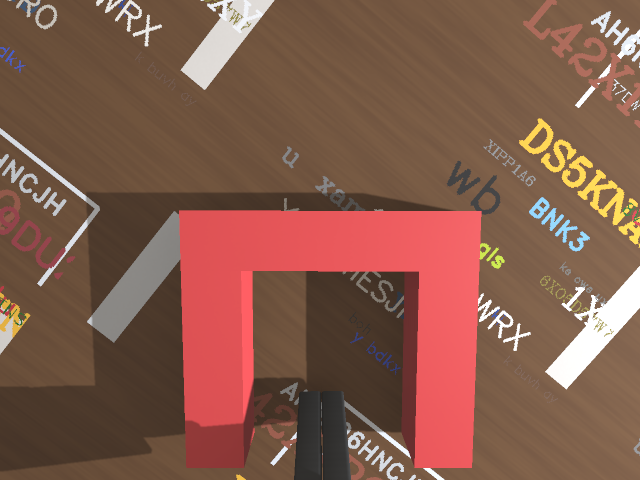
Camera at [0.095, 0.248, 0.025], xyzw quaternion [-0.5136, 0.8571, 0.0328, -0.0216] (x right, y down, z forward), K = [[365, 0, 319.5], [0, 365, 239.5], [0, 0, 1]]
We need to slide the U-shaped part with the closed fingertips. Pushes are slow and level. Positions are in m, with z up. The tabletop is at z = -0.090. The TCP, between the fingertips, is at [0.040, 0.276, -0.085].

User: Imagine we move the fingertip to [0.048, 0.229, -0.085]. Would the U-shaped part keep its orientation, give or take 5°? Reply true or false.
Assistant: false
